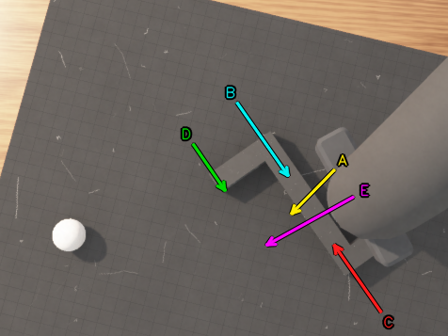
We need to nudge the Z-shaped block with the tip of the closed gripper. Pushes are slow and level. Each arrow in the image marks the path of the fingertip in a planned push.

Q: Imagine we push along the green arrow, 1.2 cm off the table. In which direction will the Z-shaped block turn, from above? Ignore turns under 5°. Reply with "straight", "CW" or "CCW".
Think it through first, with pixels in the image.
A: The push goes from [193, 144] to [224, 190].
In the image, it goes mostly down.
The center of mass is at [307, 202].
The push's line passes left of the center of mass.
Pushing down, left of the center of mass, turns it counterclockwise.
Answer: CCW
